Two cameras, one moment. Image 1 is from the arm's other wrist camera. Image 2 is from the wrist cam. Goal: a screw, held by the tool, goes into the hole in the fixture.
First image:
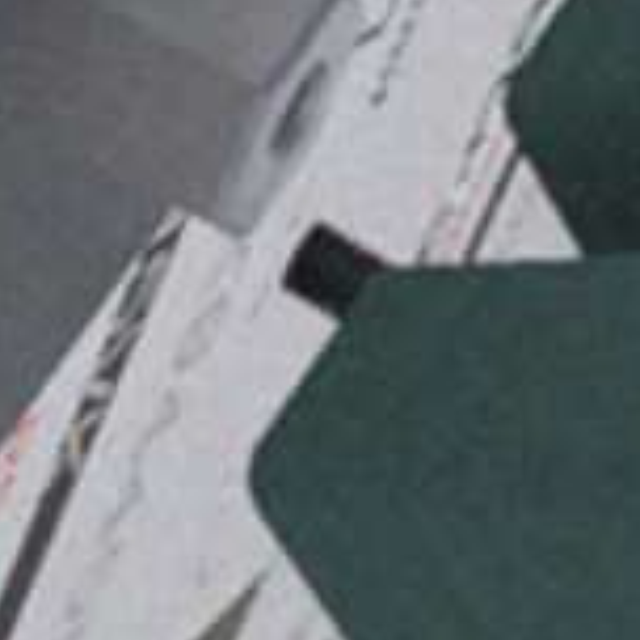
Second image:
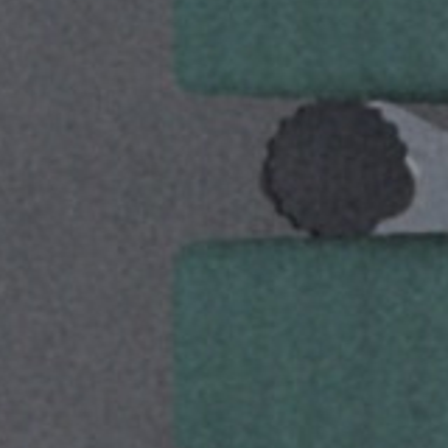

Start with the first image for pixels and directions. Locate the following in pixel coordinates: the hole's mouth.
(297, 116)

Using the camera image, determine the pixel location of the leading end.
(301, 254)

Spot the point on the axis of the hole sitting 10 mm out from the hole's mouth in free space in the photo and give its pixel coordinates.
(559, 256)

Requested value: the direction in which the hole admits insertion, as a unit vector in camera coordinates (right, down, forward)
[-0.87, -0.47, 0.11]

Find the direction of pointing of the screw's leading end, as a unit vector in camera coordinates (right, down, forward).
[-0.85, -0.51, 0.14]

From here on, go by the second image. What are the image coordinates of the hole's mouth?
(387, 188)

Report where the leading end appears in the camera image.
(283, 182)

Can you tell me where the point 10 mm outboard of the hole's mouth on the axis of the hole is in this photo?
(428, 190)

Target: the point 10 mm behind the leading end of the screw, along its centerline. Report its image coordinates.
(316, 173)

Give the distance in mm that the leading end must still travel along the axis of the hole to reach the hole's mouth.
1 mm

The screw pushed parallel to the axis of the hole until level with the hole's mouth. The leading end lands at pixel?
(279, 182)

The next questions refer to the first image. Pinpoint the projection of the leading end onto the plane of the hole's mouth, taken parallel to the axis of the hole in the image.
(267, 236)

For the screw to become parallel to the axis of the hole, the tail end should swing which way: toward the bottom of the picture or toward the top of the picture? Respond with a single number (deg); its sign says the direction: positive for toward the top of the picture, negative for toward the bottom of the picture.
2

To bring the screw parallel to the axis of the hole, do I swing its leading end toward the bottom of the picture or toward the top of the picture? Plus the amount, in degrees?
2° down

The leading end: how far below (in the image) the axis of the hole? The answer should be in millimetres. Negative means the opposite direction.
4

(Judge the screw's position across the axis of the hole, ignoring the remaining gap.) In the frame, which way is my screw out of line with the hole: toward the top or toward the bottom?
bottom

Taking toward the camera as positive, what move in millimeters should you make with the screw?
5 mm

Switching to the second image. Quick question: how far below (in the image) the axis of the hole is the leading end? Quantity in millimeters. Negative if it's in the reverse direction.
0

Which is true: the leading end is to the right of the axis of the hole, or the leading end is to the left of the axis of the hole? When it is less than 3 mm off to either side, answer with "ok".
left

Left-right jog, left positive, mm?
-6 mm

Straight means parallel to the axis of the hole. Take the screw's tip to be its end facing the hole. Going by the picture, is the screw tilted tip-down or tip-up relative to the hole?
tip-down

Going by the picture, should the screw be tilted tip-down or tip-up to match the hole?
tip-up
